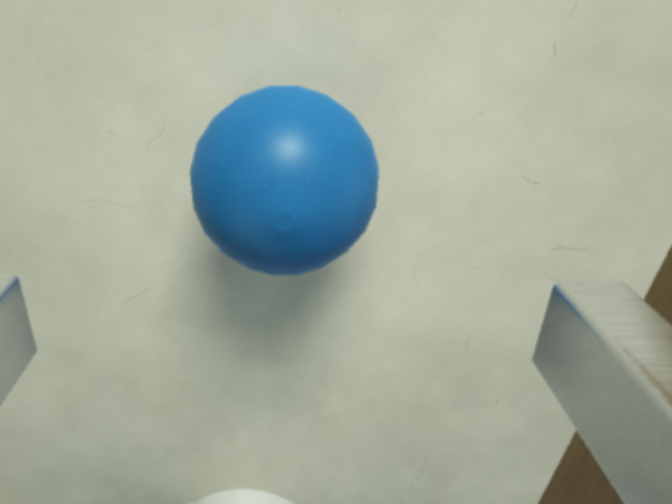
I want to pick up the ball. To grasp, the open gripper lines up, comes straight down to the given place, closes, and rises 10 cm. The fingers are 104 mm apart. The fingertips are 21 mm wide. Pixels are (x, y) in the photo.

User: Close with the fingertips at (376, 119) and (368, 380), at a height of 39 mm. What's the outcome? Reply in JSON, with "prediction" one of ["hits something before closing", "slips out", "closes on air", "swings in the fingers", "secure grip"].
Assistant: {"prediction": "hits something before closing"}
